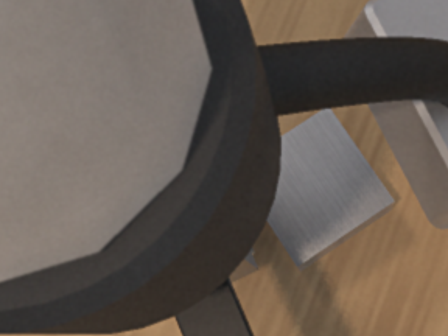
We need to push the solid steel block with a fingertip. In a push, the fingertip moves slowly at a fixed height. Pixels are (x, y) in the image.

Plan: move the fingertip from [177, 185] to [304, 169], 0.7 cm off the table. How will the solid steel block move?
It slides, and turns clockwise by about 20° (seen from above).
